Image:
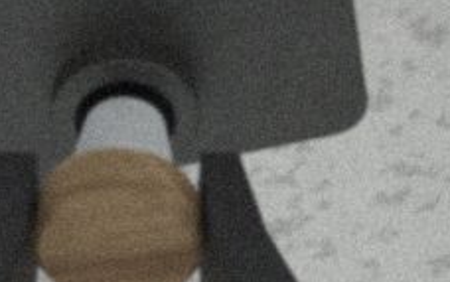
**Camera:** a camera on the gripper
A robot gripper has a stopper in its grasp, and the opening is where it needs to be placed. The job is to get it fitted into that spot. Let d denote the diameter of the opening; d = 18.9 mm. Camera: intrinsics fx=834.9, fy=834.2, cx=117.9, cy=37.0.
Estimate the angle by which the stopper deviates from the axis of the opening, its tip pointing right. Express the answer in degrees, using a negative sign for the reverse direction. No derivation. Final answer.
3

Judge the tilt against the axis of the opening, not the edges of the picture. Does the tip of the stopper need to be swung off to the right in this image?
No.

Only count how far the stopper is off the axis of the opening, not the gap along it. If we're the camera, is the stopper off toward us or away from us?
toward us

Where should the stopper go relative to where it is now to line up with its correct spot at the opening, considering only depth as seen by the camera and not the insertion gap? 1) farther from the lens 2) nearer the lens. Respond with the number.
1

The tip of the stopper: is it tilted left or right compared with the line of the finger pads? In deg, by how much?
Right, 3 degrees
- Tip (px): (125, 129)
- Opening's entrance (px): (124, 121)
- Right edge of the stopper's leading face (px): (165, 130)
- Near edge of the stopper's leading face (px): (124, 97)
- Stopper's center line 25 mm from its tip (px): (117, 237)
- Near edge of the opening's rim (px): (124, 80)
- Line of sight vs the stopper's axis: 41 degrees
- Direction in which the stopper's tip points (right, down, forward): [0.05, -0.56, 0.83]
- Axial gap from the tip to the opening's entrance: 6.5 mm
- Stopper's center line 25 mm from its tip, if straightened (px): (126, 237)
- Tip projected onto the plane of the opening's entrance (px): (124, 105)
